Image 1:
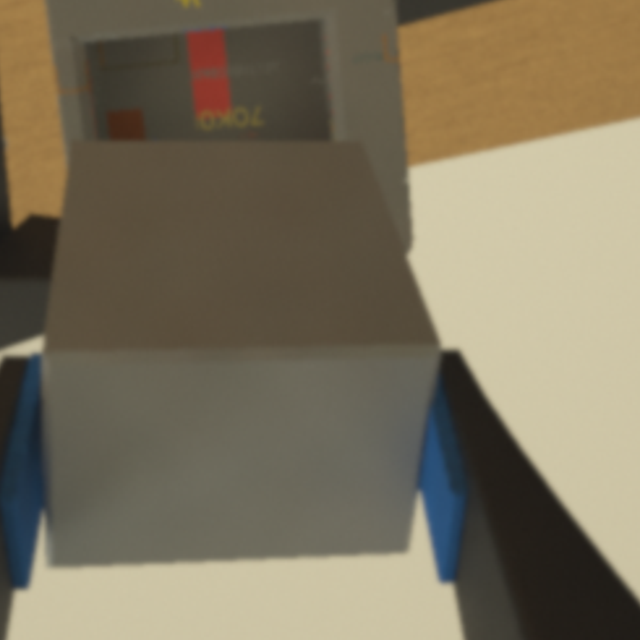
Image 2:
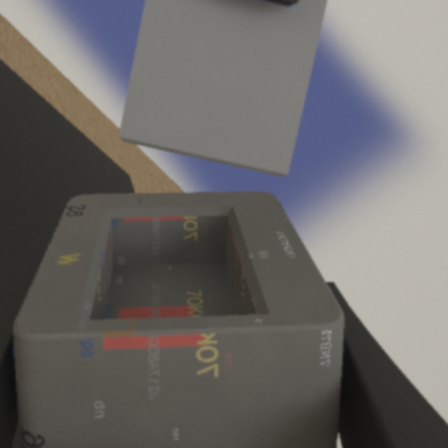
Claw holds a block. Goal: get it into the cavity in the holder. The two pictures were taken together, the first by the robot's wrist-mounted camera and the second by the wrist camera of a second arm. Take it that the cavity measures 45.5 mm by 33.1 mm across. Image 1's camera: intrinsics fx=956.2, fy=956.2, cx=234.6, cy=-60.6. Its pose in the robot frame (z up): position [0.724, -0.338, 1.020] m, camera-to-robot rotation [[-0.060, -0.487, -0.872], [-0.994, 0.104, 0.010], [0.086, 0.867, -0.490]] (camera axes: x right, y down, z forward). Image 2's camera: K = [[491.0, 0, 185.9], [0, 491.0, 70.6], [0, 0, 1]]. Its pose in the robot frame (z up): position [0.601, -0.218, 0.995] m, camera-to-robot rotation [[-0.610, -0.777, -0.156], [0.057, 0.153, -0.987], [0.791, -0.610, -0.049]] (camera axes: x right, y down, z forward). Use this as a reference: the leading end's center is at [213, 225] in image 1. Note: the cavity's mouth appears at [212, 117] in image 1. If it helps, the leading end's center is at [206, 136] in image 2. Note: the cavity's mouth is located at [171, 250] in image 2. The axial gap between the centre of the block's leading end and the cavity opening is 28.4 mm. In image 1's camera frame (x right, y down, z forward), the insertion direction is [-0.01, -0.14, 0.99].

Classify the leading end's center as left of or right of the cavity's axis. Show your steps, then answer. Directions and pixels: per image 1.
Leading end at [213, 225], cavity at [212, 117]
Gap along the axis ≈ 28.4 mm
Pushed straight in, it lands at [216, 159]
Its miss has a component of 5.0 px right
Scale that way ≈ 5.28 px/mm
Offset = 5.0 / 5.28 = 0.9 mm
Answer: Right
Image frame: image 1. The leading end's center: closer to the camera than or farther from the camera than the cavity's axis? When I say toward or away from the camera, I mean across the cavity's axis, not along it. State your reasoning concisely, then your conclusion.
Image 1: leading end at [213, 225], cavity at [212, 117]
Image 2: leading end at [206, 136], cavity at [171, 250]
Let g be the gap along the axis, d the offset away from image 1's camera, and s the offset to the right in image 1
s ≈ 1.0 mm
In image 1 it looks 17.0 mm out along the axis: 0.32 g + 0.95 d - 0.01 s = 17.0
In image 2 it looks 24.8 mm out along the axis: 0.88 g - 0.06 d + 0.48 s = 24.8
Solving: g = 28.2 mm, d = 8.4 mm
Answer: Farther
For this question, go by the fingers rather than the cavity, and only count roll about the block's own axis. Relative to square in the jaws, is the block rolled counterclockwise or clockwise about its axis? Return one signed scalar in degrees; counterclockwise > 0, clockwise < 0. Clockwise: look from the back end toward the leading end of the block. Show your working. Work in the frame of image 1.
Across its leading end, its midline runs from [78, 226] to [345, 224]
Square in the fingers, that would run from [78, 233] to [345, 217]
So it's rolled about 4° clockwise
Answer: -4
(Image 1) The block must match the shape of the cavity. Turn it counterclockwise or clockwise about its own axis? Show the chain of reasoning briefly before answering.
Across its leading end, its midline runs from [78, 226] to [345, 224]
Matched to the cavity, that would run from [79, 242] to [345, 208]
So it's rolled about 8° clockwise
Answer: Counterclockwise
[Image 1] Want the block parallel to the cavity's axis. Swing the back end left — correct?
Yes
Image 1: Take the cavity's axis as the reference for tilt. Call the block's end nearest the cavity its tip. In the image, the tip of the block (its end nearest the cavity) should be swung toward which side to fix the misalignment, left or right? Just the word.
right
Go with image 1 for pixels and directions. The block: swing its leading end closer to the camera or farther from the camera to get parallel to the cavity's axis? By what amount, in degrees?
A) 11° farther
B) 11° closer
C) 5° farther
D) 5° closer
A
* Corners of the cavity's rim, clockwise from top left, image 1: [82, 44], [325, 20], [340, 189], [103, 212]
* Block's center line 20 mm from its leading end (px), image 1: [222, 313]
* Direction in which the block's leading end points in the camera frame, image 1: [-0.09, -0.34, 0.94]
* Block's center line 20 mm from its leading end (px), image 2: [224, 52]
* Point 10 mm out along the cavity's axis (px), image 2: [171, 211]
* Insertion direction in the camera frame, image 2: [0.00, 0.99, 0.15]
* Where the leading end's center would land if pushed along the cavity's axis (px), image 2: [205, 250]
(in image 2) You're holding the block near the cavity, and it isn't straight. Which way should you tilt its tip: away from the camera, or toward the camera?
away
